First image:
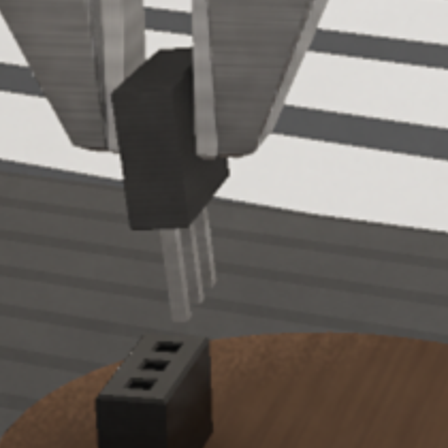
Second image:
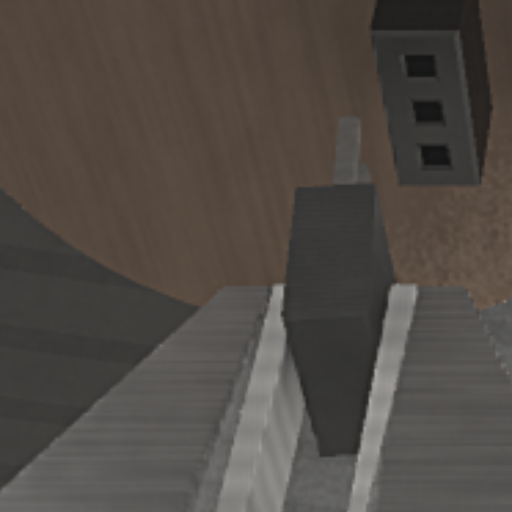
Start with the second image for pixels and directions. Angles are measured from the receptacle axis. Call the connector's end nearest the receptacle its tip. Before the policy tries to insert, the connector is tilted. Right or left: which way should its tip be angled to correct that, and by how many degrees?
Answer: Right, 5 degrees
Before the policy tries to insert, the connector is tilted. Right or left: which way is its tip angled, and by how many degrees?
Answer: Left, 5 degrees
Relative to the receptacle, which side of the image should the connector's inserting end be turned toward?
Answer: Right
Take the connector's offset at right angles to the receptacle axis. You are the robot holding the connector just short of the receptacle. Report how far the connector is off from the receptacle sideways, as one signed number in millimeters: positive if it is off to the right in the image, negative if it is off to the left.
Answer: -4.6 mm
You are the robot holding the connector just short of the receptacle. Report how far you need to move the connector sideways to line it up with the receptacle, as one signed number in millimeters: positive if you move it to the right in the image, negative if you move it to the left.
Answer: +4.6 mm
